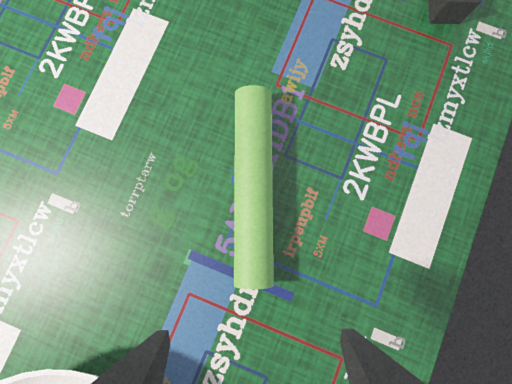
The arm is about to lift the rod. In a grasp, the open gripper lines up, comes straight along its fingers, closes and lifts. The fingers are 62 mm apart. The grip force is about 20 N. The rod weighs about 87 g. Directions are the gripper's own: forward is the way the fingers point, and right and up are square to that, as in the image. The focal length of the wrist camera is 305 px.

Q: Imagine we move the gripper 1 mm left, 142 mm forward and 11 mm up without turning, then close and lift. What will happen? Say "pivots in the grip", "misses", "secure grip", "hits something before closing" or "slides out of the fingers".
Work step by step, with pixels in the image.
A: Open fingertips: (213, 174) and (293, 173)
Their height above the table: 12 mm
Way in: clear.
The fingers overlap it by 22 mm from their tips.
Width at the pads: 28 mm
Once gripped, the pads press on it head-on.
Weight: about 87 g
Center of mass: (253, 185)
The pads can hold that.
Answer: secure grip
